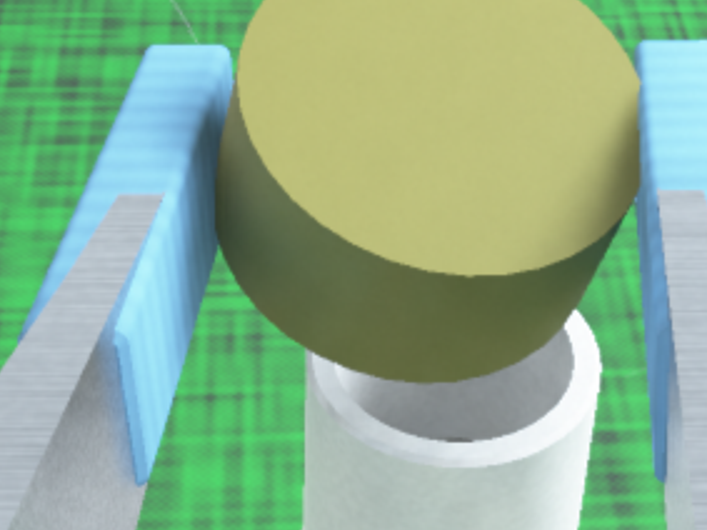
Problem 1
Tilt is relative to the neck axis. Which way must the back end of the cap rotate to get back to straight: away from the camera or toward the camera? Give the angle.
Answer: Away from the camera, 15°
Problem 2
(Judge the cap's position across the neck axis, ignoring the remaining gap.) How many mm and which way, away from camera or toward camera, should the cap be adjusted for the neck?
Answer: 1.2 mm away from the camera.
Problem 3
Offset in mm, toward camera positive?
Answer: 1.2 mm
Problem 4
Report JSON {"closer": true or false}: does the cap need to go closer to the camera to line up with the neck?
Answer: {"closer": false}
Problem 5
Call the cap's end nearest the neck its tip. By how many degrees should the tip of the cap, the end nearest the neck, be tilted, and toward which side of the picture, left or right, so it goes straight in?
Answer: 10° to the right
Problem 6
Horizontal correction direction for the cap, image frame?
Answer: right
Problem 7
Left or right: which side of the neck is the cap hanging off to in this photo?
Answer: left
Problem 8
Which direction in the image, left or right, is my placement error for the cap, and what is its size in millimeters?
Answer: Left, 4.2 mm
